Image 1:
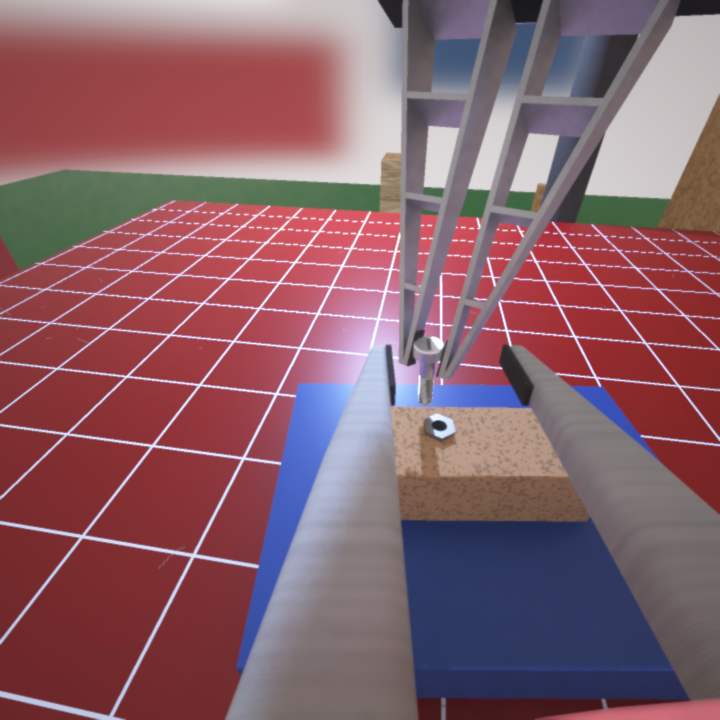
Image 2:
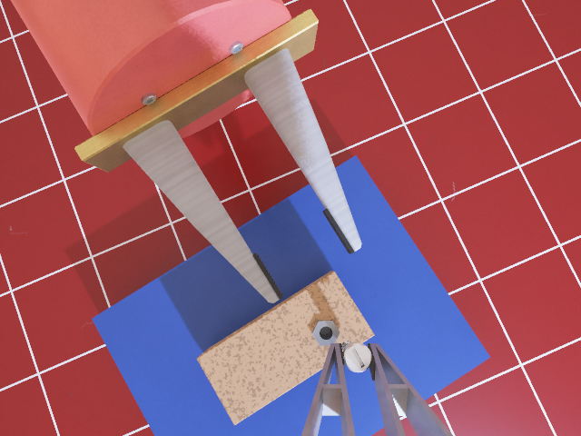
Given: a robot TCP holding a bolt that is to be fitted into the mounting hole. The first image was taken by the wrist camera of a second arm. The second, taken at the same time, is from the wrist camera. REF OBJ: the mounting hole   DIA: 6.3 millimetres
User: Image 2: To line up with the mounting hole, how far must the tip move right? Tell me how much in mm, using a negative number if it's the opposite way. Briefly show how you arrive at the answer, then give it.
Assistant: Tip at [347, 347], mounting hole at [326, 333]
Gap along the axis ≈ 4.1 mm
Pushed straight in, it lands at [346, 345]
Its miss has a component of 19.9 px right
Scale that way ≈ 2.1 px/mm
Offset = 19.9 / 2.1 = 9.5 mm
Answer: -9.5

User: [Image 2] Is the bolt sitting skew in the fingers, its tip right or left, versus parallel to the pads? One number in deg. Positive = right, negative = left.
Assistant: -3

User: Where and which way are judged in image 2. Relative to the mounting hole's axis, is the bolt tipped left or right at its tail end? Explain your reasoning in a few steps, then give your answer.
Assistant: Tip at [347, 347]
20 mm back along its center line: [354, 354]
If it were straight, that would be at [352, 355]
The difference has a component of 2.2 px right
At about 2.39 px/mm, that's 2.2 / 2.39 = 0.9 mm
Its tail end leans asin(0.9 / 20) = 3° that way, so its tip points left
Answer: Right

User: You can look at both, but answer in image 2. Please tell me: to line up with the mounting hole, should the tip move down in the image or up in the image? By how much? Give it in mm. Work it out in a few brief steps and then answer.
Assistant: Tip at [347, 347], mounting hole at [326, 333]
Gap along the axis ≈ 4.1 mm
Pushed straight in, it lands at [346, 345]
Its miss has a component of 12.2 px down in the image
Scale that way ≈ 2.15 px/mm
Offset = 12.2 / 2.15 = 5.7 mm
Answer: Up, 5.7 mm
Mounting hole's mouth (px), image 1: [439, 425]
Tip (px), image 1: [424, 401]
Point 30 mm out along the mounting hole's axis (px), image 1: [450, 366]
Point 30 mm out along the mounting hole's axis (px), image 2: [330, 343]
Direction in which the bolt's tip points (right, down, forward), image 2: [-0.02, 0.15, 0.99]
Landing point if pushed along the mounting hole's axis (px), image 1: [423, 408]
